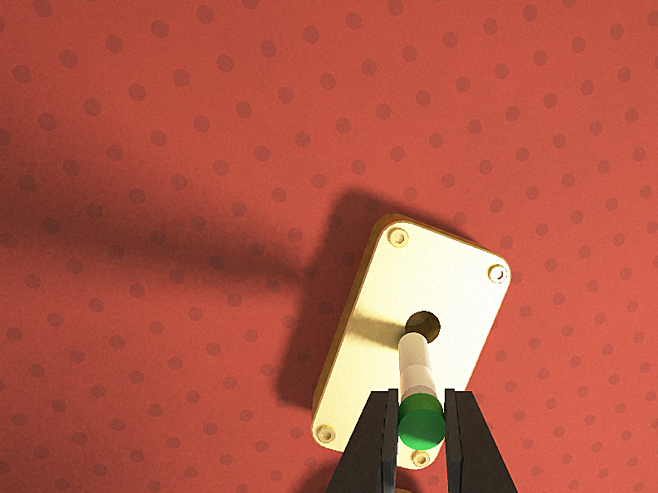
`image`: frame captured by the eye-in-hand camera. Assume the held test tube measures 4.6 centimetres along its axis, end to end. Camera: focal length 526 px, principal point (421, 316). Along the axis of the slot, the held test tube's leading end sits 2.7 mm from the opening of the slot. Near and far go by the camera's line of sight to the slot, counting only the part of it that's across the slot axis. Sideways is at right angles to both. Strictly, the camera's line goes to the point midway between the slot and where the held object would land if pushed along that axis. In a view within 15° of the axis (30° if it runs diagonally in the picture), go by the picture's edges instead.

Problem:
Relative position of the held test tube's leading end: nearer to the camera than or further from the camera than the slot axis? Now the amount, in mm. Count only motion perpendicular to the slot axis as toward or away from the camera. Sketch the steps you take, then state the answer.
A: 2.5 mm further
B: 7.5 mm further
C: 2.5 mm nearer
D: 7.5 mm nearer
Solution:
Tip at (412, 344), slot at (422, 328)
Gap along the axis ≈ 2.7 mm
Pushed straight in, it lands at (411, 342)
Its miss has a component of 7.5 px further from the camera
Scale that way ≈ 3.04 px/mm
Offset = 7.5 / 3.04 = 2.5 mm
Answer: A

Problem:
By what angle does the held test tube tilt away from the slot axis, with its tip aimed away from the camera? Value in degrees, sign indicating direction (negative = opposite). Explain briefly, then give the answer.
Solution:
Tip at (412, 344)
30 mm back along its center line: (418, 393)
If it were straight, that would be at (430, 384)
The difference has a component of 3.4 px further from the camera
At about 3.62 px/mm, that's 3.4 / 3.62 = 0.9 mm
Its tail end leans asin(0.9 / 30) = 2° that way, so its tip points nearer to the camera
Answer: -2

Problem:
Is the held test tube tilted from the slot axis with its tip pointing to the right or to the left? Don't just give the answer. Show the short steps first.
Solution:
Tip at (412, 344)
30 mm back along its center line: (418, 393)
If it were straight, that would be at (430, 384)
The difference has a component of 15.0 px to the left
At about 4.0 px/mm, that's 15.0 / 4.0 = 3.8 mm
Its tail end leans asin(3.8 / 30) = 7° that way, so its tip points to the right
Answer: right

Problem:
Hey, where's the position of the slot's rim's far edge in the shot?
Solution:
(430, 343)

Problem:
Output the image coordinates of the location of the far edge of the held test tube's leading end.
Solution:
(418, 355)

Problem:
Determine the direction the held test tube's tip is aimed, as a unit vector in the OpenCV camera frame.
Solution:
[-0.06, -0.36, 0.93]

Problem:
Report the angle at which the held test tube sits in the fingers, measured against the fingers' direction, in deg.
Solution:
4 degrees
